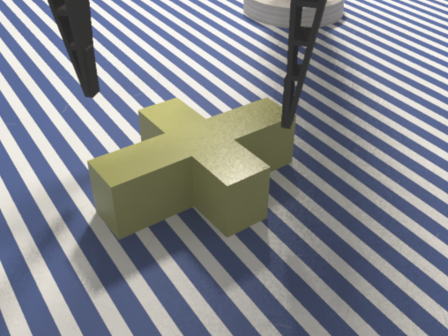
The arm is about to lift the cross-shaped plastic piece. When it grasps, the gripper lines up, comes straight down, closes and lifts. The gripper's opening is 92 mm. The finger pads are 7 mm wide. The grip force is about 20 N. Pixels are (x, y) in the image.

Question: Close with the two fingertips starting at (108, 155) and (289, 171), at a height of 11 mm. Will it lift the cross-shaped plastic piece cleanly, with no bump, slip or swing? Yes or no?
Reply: Yes
